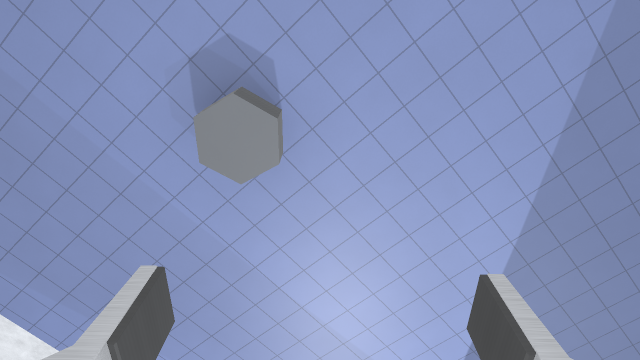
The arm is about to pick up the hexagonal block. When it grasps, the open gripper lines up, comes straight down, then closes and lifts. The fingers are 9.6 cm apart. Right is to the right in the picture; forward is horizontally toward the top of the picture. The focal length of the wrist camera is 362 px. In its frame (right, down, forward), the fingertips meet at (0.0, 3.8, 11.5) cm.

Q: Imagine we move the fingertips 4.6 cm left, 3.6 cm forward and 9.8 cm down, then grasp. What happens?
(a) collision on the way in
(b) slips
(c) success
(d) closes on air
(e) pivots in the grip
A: c
